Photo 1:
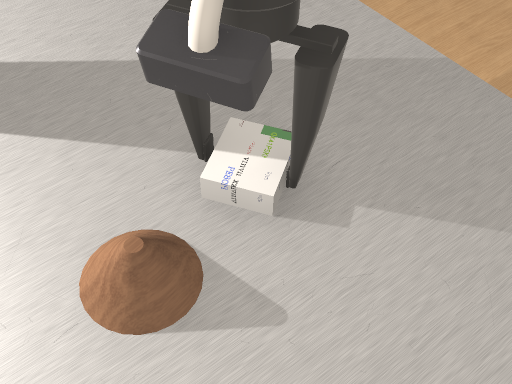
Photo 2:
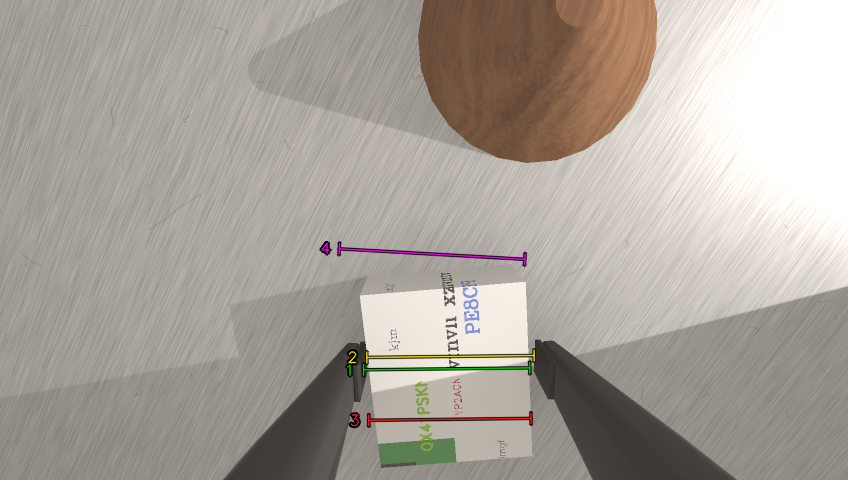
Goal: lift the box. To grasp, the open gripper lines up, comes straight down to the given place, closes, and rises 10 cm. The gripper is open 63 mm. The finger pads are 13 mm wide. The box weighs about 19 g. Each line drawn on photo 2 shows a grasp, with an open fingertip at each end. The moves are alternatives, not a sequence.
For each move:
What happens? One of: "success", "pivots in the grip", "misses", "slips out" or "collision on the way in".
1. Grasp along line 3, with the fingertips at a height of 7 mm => success
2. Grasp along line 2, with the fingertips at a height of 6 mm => success
